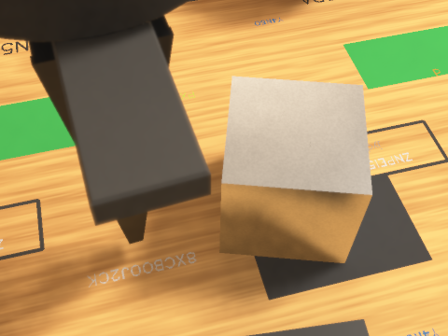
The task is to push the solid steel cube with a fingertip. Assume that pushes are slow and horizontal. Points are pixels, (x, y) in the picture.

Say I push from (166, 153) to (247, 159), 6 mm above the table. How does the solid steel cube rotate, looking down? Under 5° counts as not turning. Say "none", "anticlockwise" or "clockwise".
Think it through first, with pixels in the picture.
In the picture, it goes mostly right.
The center of mass is at (289, 171). Projected to the push's height, it's at (284, 196).
The push's line passes above the center of mass.
Pushing right, above the center of mass, turns it clockwise.
Answer: clockwise
